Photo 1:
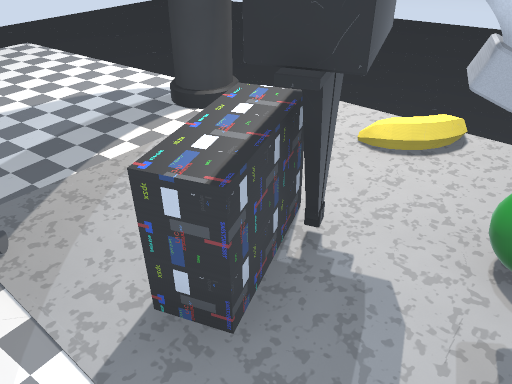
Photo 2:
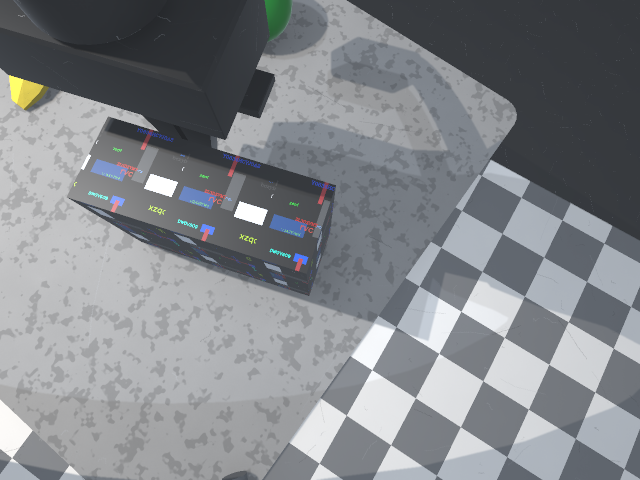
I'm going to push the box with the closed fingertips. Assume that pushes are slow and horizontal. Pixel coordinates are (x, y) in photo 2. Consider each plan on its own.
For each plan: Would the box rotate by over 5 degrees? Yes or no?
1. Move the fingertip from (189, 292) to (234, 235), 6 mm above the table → No
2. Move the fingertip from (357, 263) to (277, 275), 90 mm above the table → Yes
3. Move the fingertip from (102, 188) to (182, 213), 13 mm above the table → No
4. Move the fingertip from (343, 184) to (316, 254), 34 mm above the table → Yes
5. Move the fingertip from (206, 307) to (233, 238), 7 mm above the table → No
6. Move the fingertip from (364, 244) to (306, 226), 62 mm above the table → No
